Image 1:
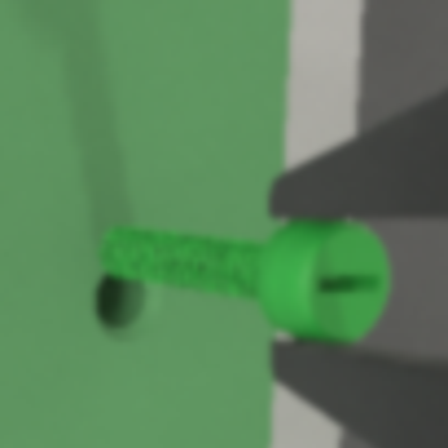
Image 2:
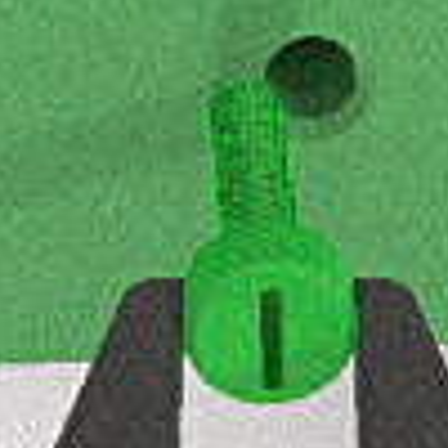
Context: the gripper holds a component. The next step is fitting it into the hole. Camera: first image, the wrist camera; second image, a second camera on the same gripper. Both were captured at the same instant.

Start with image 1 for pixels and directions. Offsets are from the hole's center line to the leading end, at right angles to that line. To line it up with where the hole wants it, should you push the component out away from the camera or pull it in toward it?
Push out
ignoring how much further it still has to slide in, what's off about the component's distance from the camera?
it's too close
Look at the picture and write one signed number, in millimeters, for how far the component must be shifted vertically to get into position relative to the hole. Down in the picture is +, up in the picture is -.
+4.3 mm
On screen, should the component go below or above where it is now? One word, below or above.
below
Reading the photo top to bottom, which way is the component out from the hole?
Toward the top
